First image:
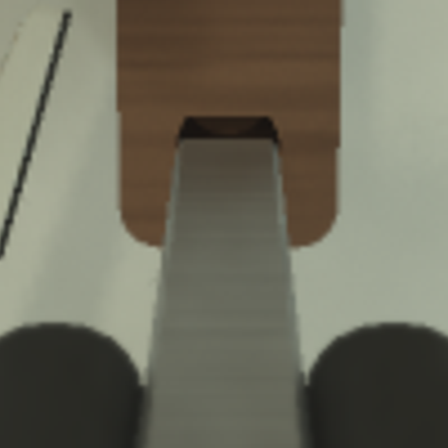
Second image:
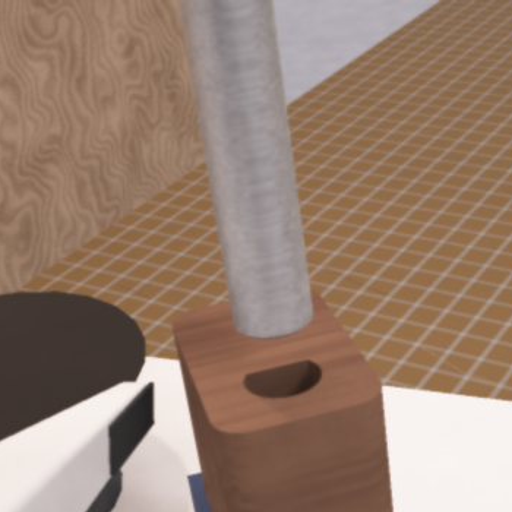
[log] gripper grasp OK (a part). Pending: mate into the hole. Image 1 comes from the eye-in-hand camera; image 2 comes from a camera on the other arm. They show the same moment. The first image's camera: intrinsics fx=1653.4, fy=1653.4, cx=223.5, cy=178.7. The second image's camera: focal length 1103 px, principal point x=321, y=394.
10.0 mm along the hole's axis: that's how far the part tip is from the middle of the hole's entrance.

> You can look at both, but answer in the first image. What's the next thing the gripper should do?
It's lined up and straight, so guide it straight in.
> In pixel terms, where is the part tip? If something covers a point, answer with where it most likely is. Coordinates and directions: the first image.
x=227, y=166
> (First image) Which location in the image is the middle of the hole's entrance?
x=228, y=145
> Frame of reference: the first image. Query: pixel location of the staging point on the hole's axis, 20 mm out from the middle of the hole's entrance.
x=228, y=188
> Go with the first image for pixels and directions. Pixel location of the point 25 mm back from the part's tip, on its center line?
x=226, y=227
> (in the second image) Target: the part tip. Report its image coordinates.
x=273, y=321
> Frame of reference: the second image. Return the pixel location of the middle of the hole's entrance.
x=282, y=377
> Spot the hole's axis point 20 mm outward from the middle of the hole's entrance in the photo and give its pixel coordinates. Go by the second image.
x=266, y=262
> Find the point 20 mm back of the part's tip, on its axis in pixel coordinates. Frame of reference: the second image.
x=255, y=199
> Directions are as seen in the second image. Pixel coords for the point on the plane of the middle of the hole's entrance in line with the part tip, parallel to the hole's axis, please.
x=282, y=377
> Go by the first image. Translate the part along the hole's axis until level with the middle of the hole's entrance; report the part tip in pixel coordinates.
x=227, y=145
